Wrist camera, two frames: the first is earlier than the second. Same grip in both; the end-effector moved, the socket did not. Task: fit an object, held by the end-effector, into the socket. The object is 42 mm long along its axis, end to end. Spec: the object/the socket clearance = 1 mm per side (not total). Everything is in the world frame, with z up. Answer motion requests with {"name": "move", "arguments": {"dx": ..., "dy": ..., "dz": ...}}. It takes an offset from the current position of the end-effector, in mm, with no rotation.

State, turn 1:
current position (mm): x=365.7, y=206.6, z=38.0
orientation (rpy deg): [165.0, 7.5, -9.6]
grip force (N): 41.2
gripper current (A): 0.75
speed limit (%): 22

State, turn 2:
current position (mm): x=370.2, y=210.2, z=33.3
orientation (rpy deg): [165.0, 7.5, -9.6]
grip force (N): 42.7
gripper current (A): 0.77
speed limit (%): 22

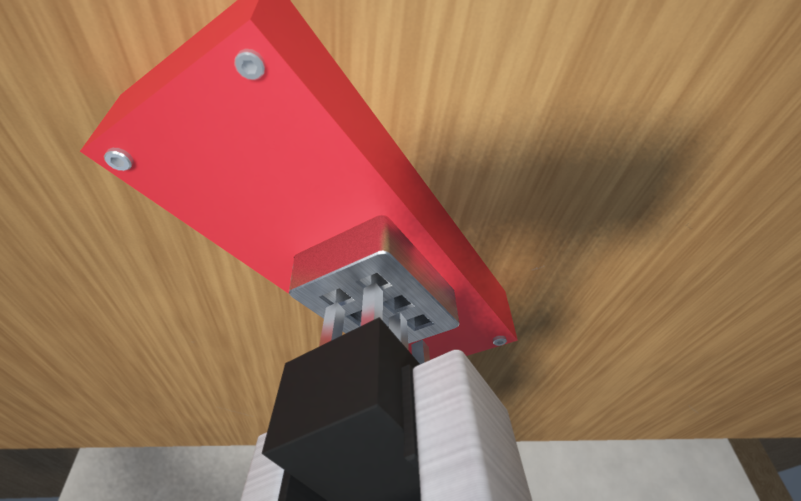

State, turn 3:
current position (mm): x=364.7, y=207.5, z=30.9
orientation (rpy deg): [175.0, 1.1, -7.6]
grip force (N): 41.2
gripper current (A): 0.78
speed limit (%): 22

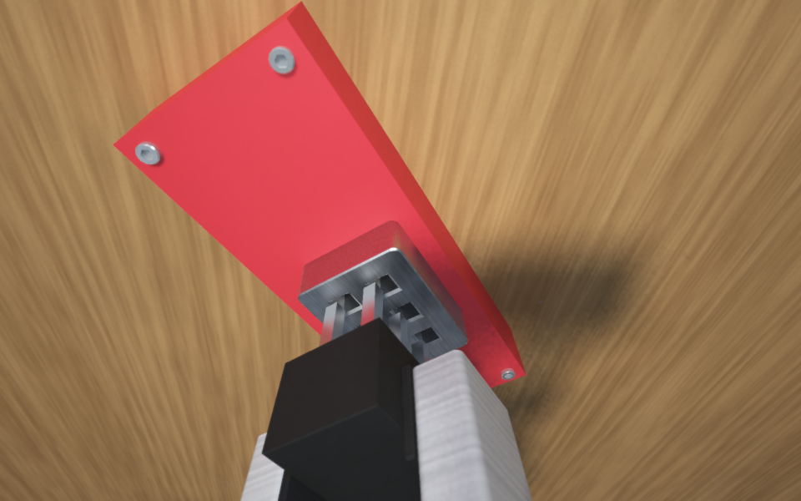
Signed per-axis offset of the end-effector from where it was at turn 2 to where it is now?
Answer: x=-5.5, y=-2.7, z=-2.4
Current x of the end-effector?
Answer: 364.7 mm
